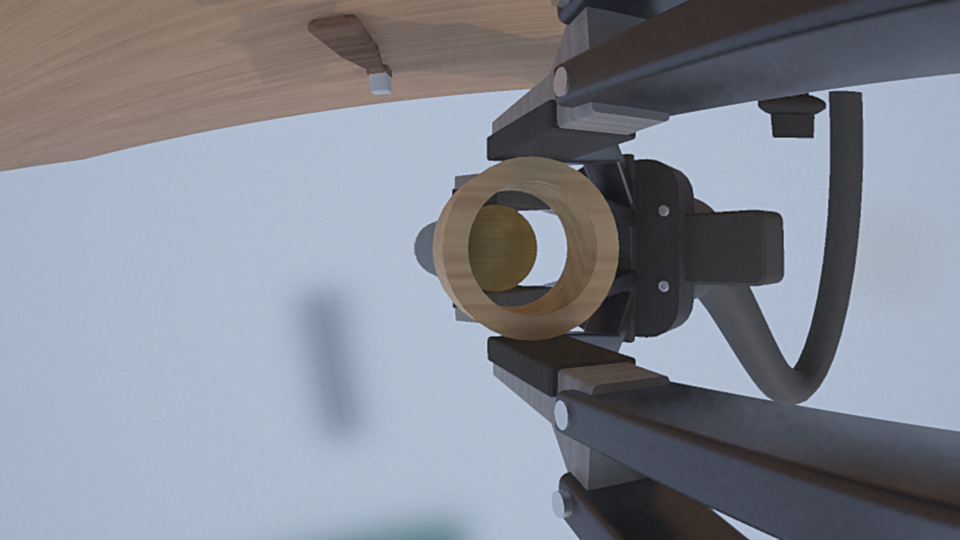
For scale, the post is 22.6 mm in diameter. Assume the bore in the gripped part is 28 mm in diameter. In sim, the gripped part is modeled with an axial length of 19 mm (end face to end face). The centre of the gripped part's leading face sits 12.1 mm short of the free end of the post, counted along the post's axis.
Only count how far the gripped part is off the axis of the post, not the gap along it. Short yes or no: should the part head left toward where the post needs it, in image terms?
Yes
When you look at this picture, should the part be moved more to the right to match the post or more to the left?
left
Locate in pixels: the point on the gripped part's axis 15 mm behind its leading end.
(529, 248)
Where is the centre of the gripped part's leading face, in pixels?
(512, 248)
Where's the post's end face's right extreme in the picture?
(537, 248)
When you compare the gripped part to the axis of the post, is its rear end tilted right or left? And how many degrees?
right, 1 deg
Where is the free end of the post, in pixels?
(495, 248)
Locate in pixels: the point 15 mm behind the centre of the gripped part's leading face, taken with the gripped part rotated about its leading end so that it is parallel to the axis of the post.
(529, 248)
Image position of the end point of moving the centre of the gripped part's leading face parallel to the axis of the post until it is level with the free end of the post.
(500, 248)
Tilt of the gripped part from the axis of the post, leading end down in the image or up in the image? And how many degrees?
0 deg
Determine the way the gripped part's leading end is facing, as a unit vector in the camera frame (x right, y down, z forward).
[-0.19, -0.04, 0.98]
